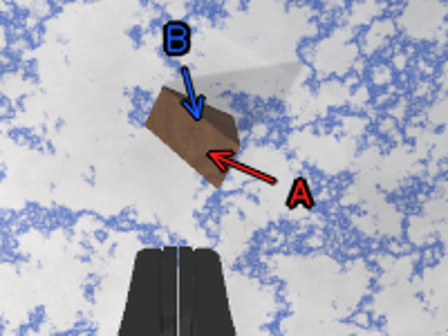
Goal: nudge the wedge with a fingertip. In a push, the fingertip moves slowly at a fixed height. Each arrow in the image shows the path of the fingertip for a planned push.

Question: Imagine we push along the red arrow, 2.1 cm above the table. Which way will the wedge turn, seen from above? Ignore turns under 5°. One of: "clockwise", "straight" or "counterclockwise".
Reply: clockwise
